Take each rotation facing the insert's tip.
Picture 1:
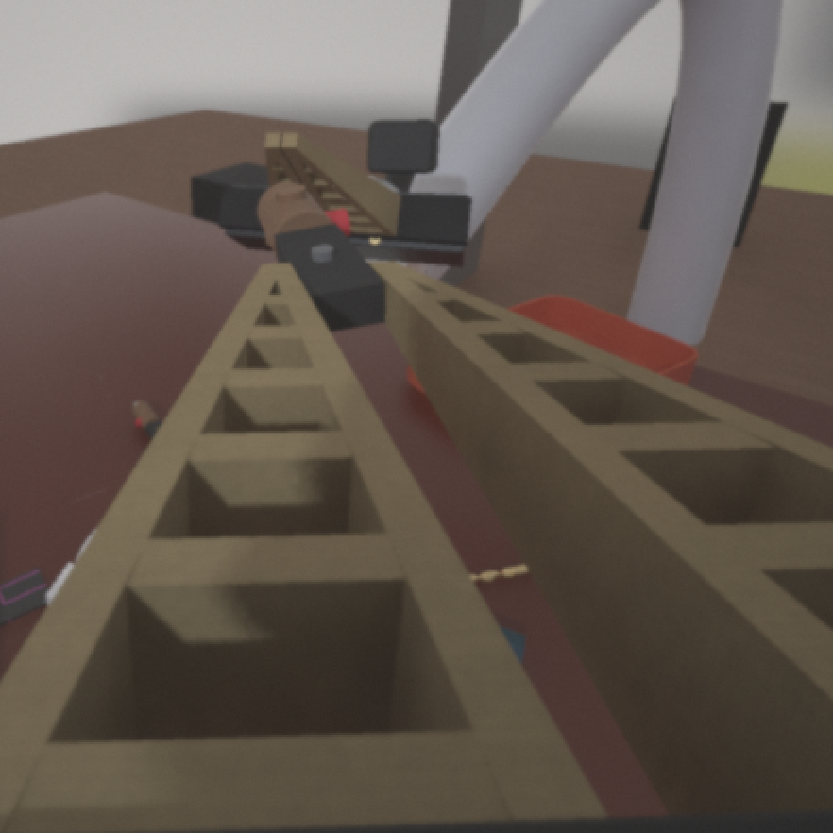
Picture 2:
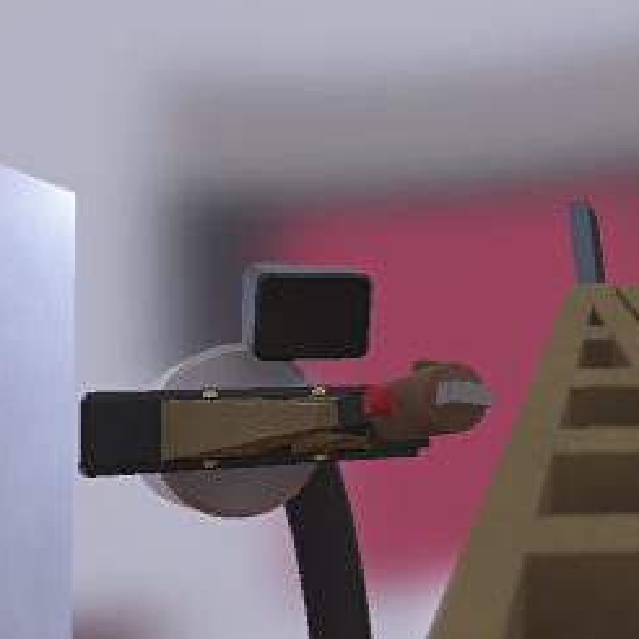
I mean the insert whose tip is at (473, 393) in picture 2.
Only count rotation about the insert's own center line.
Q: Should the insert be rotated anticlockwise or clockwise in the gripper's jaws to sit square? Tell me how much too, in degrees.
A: 9 degrees anticlockwise
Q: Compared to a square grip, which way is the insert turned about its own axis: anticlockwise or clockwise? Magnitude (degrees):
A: 9 degrees clockwise
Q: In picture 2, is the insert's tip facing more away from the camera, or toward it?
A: Toward
